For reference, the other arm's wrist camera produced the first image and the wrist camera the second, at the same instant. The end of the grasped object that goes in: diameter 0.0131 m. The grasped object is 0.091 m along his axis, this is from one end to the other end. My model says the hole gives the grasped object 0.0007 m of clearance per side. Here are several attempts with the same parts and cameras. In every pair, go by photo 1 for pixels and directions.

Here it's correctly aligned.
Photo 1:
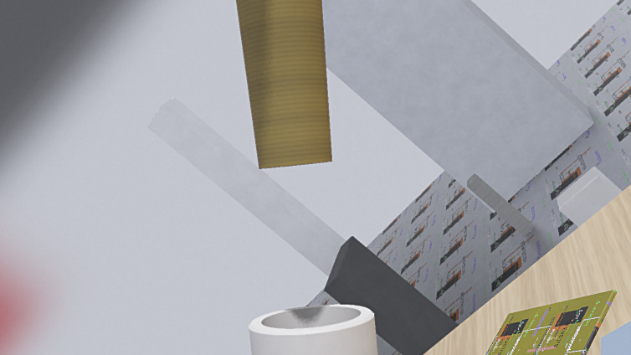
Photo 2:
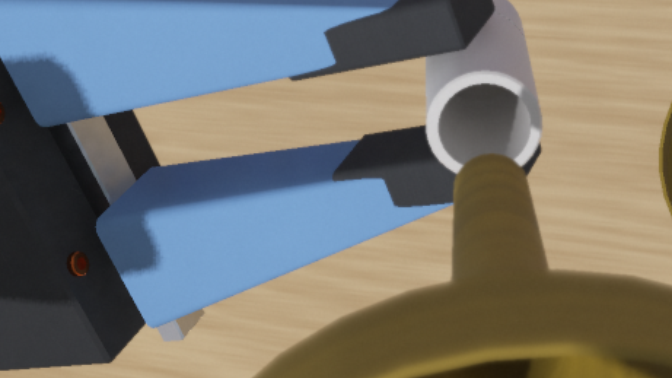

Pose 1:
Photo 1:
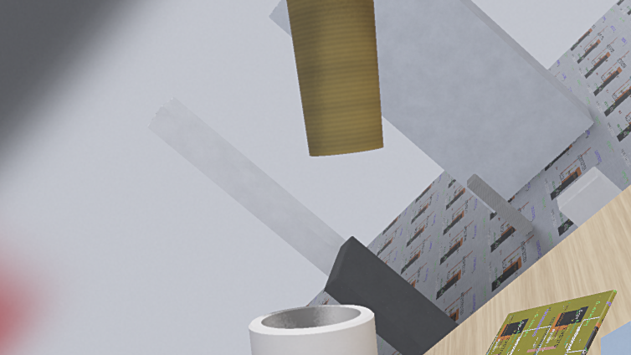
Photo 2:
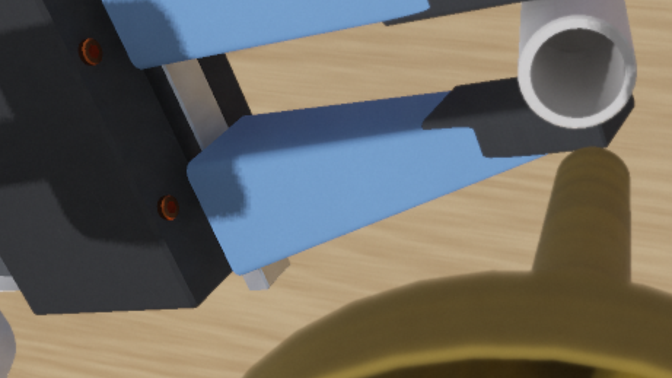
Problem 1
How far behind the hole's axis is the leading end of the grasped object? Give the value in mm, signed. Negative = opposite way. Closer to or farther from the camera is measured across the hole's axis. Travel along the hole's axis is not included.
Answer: -0.2
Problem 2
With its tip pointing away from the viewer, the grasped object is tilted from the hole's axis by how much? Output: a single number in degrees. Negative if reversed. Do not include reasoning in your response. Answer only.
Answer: 4.9
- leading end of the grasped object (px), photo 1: [346, 151]
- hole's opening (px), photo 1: [310, 316]
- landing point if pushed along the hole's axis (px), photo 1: [361, 312]
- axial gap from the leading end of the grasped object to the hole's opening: 23.2 mm

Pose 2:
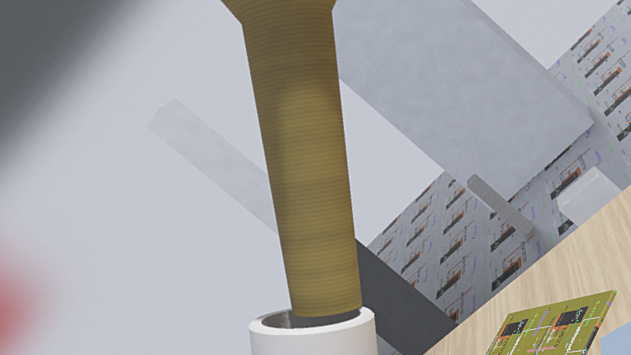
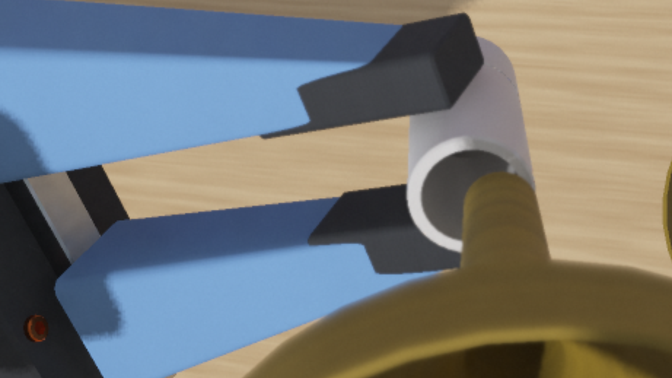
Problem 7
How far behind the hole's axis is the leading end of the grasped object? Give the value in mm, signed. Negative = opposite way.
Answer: 3.5
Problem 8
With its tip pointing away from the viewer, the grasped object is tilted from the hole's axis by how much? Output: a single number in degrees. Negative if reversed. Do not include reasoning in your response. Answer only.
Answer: 0.3
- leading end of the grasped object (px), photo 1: [327, 308]
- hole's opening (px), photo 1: [310, 316]
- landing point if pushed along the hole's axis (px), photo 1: [327, 310]
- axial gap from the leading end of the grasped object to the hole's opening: 0.4 mm

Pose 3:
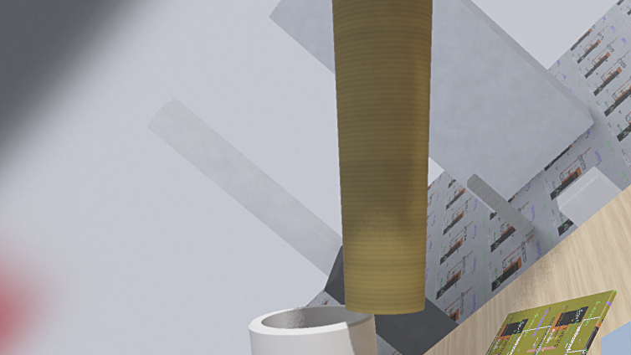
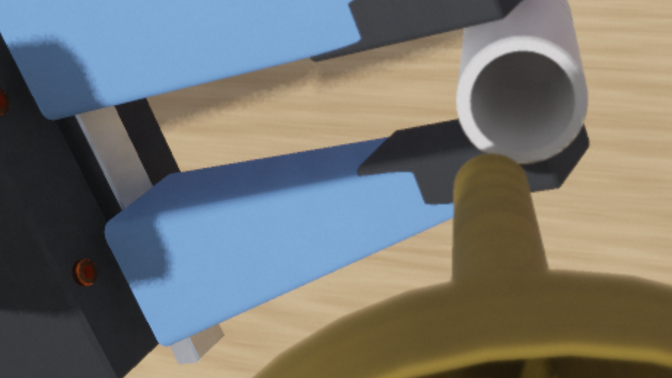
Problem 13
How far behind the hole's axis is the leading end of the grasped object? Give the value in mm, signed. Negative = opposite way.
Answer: -7.4
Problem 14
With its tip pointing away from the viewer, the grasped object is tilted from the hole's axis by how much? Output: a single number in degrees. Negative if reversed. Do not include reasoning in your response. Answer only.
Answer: -1.9
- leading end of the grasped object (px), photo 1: [384, 307]
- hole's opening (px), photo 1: [310, 316]
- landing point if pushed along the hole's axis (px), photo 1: [385, 321]
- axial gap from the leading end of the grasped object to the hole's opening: 1.8 mm

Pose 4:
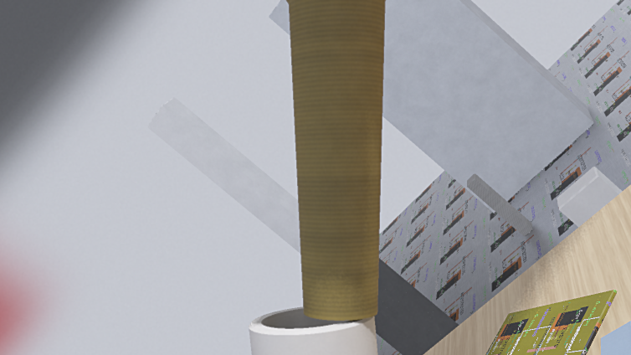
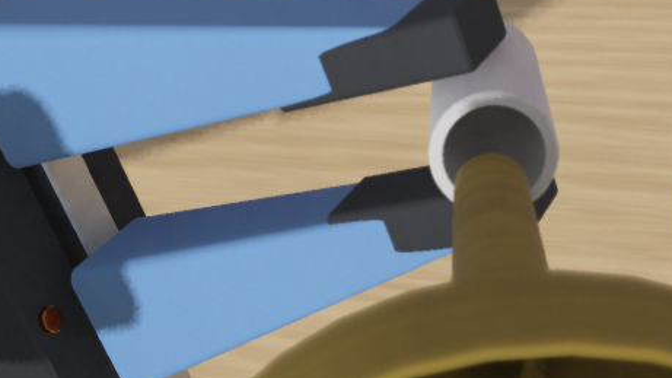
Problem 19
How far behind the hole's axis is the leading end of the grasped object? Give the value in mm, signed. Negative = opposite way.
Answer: -1.8
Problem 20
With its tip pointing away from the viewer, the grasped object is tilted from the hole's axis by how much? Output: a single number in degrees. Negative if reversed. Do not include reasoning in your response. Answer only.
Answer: 0.6
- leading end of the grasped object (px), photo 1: [340, 312]
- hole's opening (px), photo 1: [310, 316]
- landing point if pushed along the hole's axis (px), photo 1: [340, 316]
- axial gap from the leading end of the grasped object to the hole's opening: 0.6 mm

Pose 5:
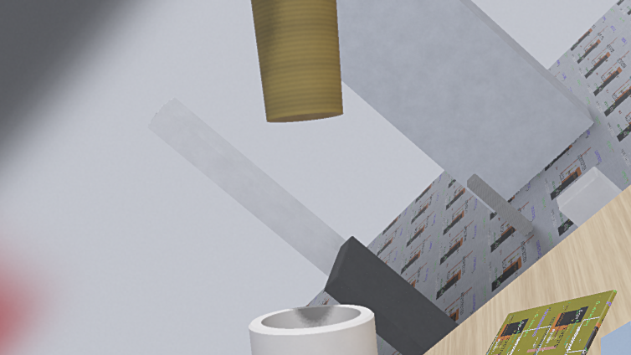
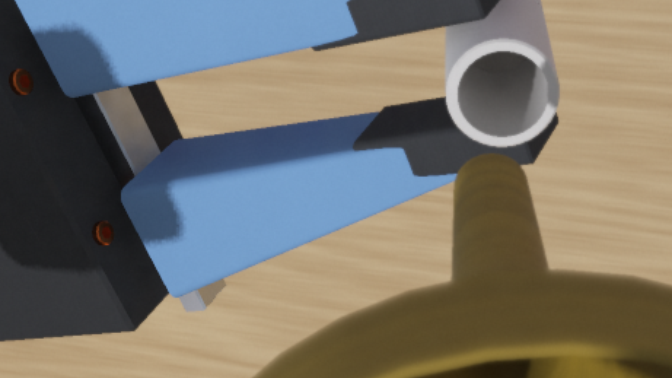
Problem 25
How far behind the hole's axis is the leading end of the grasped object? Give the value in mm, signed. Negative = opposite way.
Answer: -3.5
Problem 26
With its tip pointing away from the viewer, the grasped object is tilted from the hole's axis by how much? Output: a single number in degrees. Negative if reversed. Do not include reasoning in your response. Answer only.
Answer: -0.8
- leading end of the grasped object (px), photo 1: [304, 117]
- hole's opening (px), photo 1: [310, 316]
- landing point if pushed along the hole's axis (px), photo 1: [325, 320]
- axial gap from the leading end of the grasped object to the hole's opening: 28.2 mm
